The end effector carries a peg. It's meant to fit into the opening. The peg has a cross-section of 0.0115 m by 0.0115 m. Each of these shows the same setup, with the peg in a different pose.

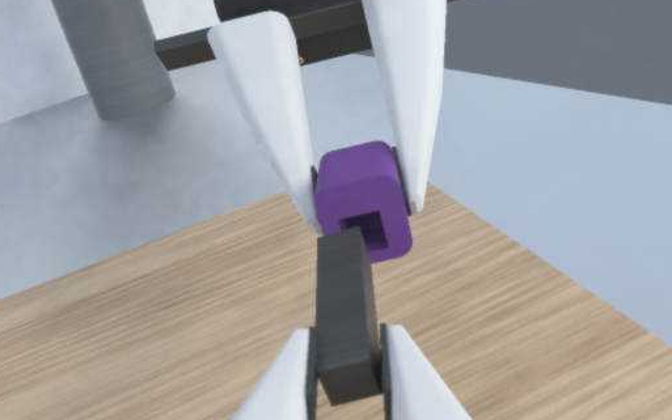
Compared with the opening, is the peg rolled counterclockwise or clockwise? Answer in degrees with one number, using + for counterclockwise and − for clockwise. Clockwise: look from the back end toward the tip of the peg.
2.8
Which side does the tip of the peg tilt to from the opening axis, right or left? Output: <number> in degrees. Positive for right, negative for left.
-1.4
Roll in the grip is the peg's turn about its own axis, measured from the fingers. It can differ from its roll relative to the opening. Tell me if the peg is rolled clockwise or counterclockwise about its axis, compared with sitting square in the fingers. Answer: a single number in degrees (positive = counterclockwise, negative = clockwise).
14.3
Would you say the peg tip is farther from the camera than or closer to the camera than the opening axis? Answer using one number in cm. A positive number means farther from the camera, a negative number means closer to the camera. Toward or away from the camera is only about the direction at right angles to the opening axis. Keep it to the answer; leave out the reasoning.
-0.1

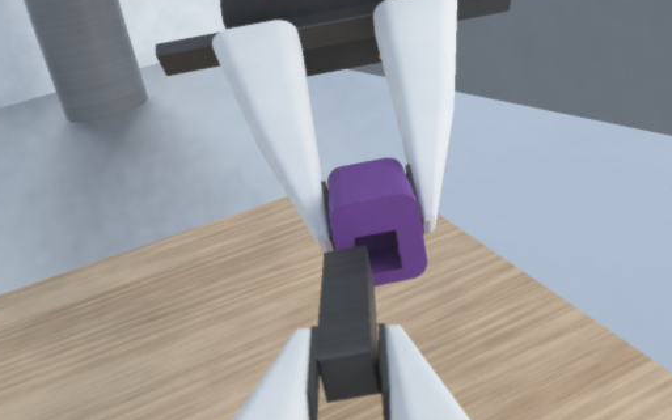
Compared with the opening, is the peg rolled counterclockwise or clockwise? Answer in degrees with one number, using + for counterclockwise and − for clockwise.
0.8
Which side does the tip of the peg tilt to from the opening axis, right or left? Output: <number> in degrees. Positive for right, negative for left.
2.9
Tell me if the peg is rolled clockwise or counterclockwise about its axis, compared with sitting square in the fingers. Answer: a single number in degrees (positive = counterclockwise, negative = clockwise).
9.0
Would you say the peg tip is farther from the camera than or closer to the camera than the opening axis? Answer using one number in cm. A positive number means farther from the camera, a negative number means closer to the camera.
0.1

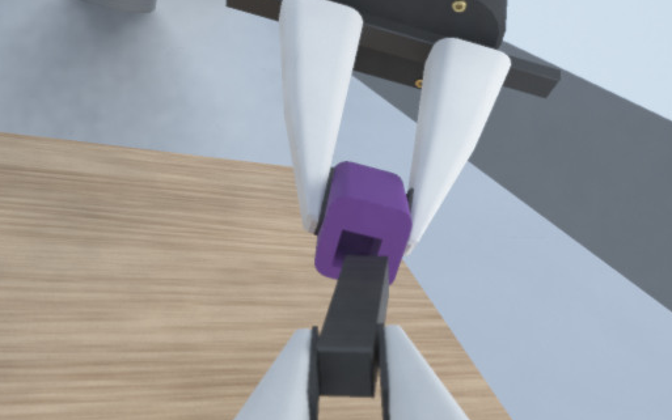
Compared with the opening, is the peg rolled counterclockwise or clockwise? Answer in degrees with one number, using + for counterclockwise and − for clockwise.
17.9
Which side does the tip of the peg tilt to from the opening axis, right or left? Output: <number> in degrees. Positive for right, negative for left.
6.8
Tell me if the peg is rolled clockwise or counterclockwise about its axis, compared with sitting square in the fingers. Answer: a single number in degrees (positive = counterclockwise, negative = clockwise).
-0.2
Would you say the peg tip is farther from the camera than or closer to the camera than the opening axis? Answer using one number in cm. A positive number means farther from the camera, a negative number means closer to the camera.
0.1

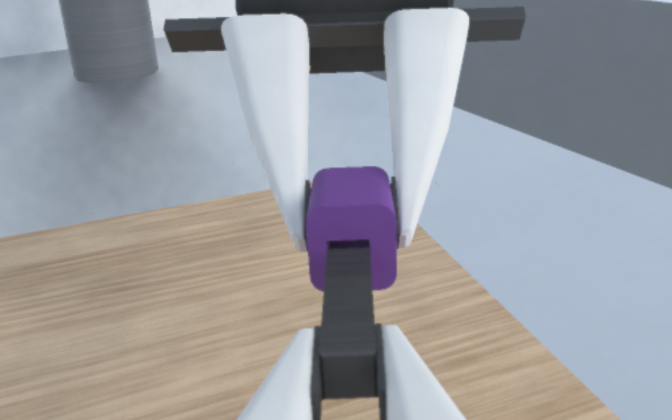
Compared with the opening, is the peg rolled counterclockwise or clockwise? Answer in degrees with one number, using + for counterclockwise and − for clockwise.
0.0
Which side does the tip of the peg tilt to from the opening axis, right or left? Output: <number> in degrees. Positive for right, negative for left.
0.0
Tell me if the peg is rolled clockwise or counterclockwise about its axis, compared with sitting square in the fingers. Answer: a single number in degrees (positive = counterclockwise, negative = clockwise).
0.0
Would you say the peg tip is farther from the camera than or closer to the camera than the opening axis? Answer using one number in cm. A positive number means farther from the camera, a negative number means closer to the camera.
0.0

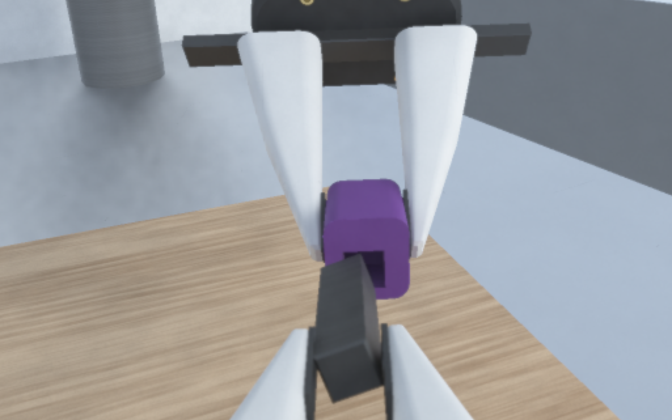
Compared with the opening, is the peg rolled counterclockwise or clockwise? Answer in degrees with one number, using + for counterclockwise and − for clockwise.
18.3
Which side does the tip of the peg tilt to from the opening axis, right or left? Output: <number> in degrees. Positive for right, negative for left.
-0.5
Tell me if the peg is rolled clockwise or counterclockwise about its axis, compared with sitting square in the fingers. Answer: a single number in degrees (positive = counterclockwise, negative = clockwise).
18.3
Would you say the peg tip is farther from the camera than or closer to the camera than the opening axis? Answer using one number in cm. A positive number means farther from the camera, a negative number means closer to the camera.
-0.3

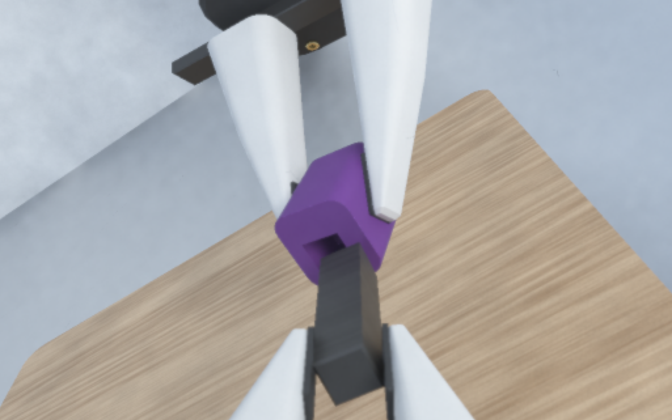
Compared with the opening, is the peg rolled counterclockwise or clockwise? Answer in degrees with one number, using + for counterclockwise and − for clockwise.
-4.5
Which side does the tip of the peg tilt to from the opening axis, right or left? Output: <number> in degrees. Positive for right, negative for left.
-9.4
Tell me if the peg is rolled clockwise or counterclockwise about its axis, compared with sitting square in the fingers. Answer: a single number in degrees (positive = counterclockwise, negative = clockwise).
22.9
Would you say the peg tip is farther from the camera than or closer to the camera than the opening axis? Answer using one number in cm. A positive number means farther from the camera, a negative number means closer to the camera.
-0.3

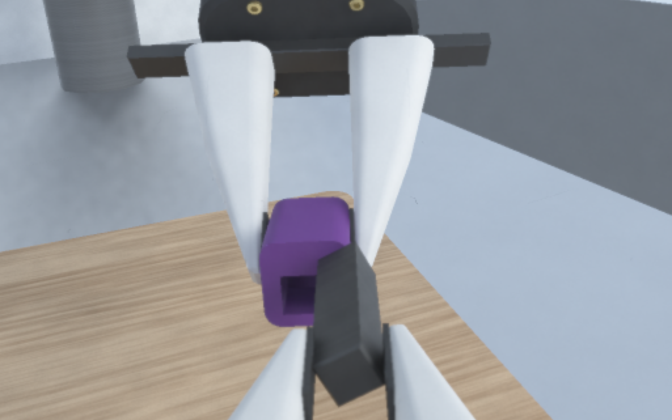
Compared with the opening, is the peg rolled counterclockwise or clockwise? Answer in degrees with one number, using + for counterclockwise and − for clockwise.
26.4
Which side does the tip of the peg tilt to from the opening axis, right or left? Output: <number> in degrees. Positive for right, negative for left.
-0.9
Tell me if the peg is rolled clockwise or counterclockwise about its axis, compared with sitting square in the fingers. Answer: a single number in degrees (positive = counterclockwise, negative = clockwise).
26.4
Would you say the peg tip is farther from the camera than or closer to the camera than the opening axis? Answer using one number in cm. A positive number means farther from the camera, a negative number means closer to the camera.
-1.0

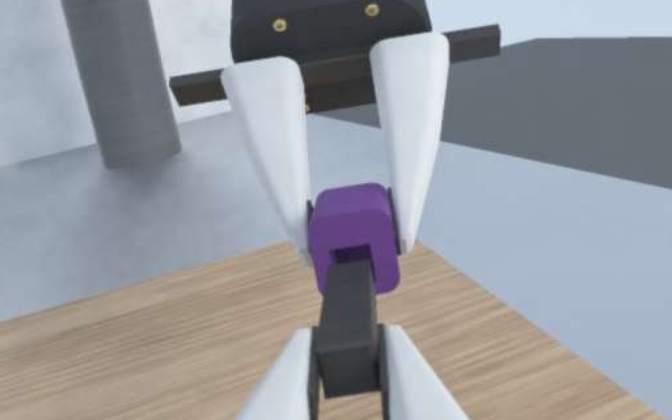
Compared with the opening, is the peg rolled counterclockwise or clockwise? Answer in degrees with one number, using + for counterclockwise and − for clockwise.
0.0
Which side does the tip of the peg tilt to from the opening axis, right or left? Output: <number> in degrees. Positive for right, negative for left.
0.1
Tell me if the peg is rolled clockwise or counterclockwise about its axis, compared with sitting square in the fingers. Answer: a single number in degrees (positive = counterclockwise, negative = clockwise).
7.1
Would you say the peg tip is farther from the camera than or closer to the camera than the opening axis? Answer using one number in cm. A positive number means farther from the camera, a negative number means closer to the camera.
0.0
